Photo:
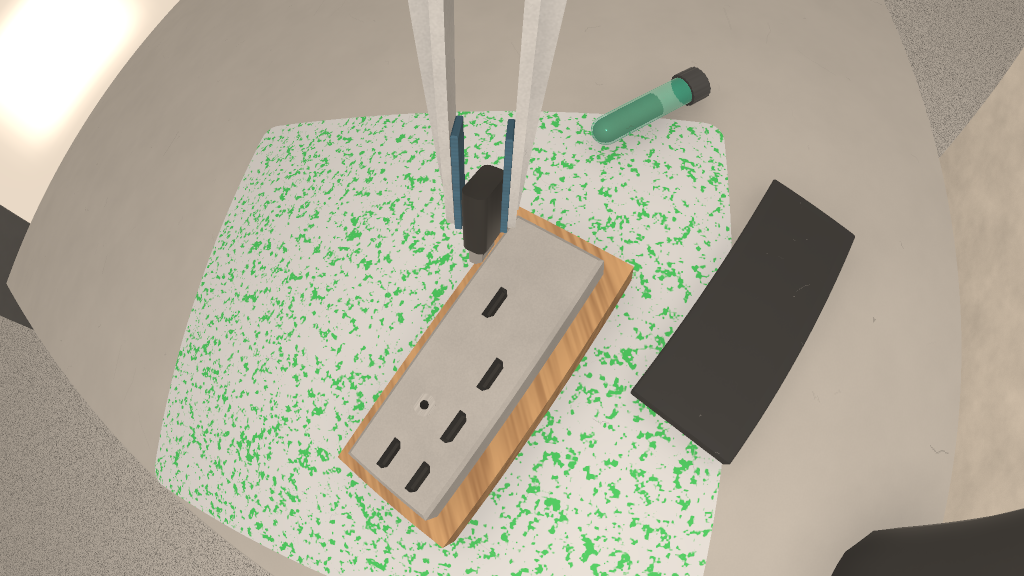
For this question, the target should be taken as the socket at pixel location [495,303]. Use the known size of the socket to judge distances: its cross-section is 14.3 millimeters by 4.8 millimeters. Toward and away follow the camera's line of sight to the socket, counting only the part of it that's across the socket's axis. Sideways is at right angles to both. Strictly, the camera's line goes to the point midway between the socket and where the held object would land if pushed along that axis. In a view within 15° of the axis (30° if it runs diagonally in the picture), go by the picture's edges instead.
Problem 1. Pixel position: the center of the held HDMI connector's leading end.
[483, 251]
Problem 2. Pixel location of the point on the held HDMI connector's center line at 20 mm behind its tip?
[483, 217]
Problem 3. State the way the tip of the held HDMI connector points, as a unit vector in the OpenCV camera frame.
[-0.06, 0.55, 0.83]
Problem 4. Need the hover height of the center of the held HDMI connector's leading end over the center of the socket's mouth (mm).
16
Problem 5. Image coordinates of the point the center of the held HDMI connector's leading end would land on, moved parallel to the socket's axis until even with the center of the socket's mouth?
[492, 268]
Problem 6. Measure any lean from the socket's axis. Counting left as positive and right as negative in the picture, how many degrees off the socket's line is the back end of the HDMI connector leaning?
-17.7°
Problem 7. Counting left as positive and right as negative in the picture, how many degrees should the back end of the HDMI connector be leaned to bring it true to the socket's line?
17.7°
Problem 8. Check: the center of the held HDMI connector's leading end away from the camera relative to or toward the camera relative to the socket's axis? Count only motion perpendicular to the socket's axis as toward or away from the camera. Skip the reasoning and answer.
away
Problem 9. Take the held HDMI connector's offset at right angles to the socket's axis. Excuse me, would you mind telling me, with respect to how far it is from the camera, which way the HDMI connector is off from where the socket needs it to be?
Too far from the camera
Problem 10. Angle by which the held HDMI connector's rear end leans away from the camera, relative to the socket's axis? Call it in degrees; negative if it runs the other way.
4.4
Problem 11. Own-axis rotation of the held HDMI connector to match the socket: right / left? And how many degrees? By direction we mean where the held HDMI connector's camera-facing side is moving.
8.5 degrees left
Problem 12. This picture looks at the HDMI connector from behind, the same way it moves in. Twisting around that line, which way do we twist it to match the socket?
Clockwise.
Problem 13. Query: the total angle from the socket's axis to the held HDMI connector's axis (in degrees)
18.2
